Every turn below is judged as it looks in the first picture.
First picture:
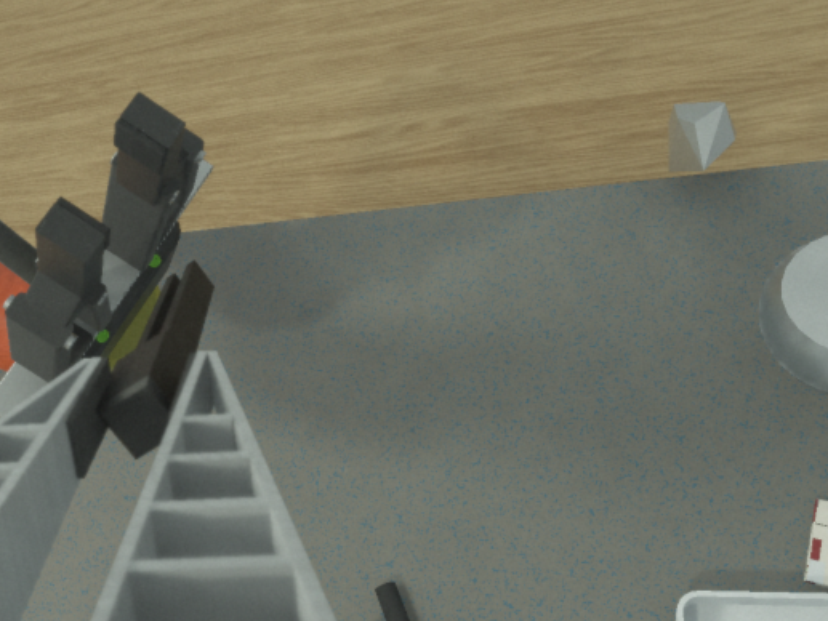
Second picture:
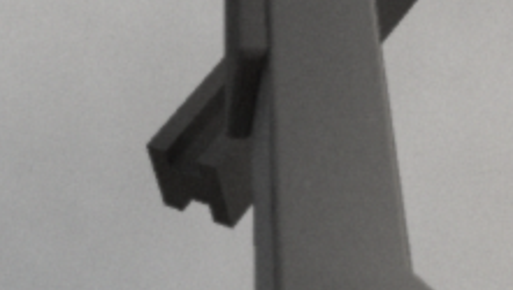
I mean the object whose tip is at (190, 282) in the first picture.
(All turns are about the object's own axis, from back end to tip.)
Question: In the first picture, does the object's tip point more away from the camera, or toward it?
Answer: away
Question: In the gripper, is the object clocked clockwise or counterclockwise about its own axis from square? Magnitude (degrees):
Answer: 29 degrees counterclockwise
